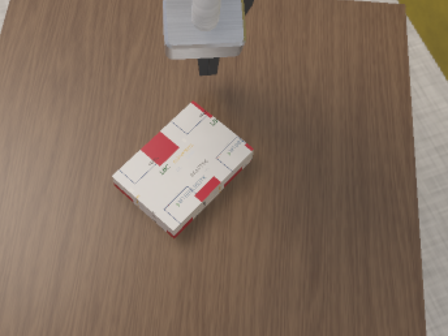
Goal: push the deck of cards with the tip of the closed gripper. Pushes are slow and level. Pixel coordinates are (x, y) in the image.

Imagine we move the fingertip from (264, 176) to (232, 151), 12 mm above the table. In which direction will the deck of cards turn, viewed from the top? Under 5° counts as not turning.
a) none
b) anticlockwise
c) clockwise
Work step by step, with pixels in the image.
In the image, it goes mostly left.
The center of mass is at (184, 167).
The push's line passes above the center of mass.
Pushing left, above the center of mass, turns it counterclockwise.
Answer: b
